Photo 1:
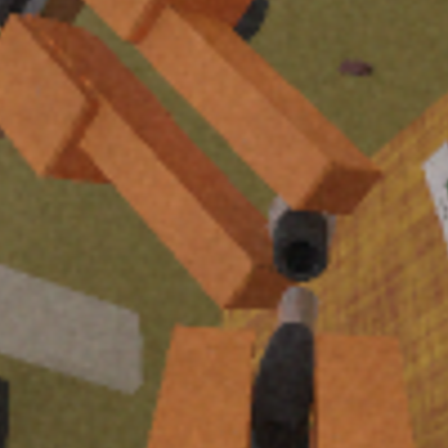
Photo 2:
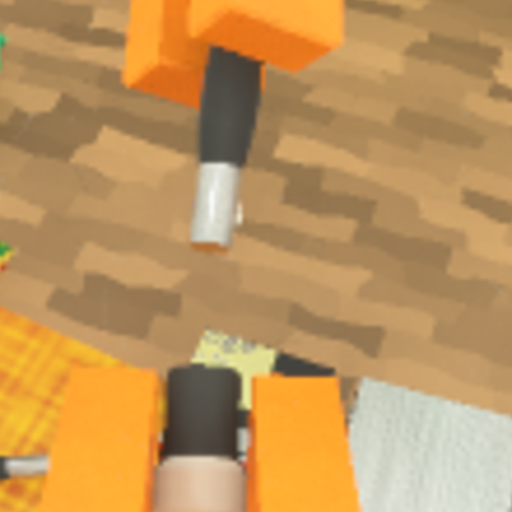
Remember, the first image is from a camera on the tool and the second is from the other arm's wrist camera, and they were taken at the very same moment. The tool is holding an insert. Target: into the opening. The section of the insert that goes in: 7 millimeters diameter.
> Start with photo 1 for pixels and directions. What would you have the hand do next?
Tilt the insert's back end 5 degrees right and 3 degrees to the near side, pivoting on its tip. Then guide it straight in.
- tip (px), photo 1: (300,302)
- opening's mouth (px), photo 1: (301,257)
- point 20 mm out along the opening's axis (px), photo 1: (300,301)
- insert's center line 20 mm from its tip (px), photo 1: (289,359)
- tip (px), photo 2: (209,247)
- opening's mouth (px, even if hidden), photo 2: (204,371)
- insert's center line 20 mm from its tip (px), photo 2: (225,131)
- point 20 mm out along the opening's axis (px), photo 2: (209,248)
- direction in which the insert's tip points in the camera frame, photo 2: [-0.11, 0.95, -0.28]
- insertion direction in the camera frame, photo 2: [-0.02, 0.95, -0.31]
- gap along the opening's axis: 20.2 mm
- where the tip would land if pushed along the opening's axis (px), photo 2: (204,371)
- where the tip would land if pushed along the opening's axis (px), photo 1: (301,257)

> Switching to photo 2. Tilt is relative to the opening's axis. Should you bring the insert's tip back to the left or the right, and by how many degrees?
The right, 5°

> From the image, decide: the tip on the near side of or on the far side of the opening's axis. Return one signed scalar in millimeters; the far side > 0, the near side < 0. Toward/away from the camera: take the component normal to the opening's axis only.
0.0

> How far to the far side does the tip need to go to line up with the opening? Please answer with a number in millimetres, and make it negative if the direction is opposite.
0.0
